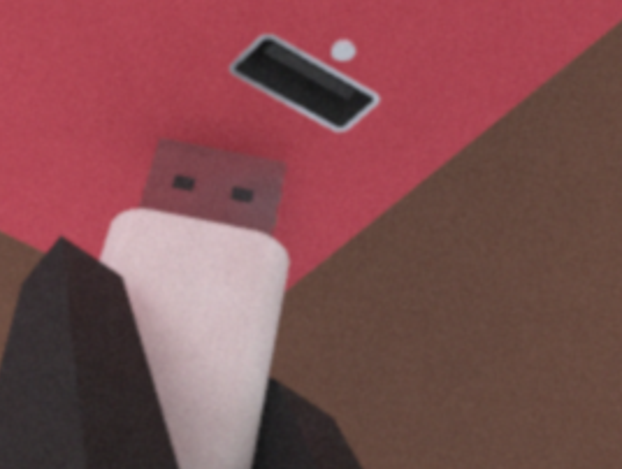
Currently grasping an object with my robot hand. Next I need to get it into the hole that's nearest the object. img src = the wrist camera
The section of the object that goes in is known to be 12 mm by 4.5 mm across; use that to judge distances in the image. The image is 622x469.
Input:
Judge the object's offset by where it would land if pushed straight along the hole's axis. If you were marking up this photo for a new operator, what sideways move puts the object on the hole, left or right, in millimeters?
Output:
Right, 8 mm

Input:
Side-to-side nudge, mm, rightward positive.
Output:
8 mm

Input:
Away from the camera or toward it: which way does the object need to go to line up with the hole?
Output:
toward

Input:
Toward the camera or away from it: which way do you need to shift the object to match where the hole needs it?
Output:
Toward

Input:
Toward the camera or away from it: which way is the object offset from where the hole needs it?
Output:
Away

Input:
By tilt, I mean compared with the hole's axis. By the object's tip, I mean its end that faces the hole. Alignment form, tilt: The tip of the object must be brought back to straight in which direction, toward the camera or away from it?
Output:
The tip must be brought back 6.6° toward the camera.

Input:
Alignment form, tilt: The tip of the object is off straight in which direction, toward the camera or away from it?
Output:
The tip is off straight by 6.6° away from the camera.

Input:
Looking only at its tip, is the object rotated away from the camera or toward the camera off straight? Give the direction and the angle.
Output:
Away from the camera, 6.6°

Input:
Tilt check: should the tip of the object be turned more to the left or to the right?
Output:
left

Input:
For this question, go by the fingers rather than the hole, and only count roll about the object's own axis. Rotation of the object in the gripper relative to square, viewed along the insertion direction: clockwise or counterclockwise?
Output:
Counterclockwise

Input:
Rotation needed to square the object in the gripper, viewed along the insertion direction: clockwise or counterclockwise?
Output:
Clockwise

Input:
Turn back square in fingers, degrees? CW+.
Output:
+30.9°

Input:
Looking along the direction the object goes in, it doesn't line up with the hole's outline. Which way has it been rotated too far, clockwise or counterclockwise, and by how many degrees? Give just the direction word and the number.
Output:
counterclockwise 30.9

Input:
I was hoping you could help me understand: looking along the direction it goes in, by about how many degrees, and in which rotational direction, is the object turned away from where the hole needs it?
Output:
30.9° counterclockwise

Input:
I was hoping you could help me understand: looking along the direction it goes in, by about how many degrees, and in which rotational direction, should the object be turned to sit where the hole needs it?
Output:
30.9° clockwise
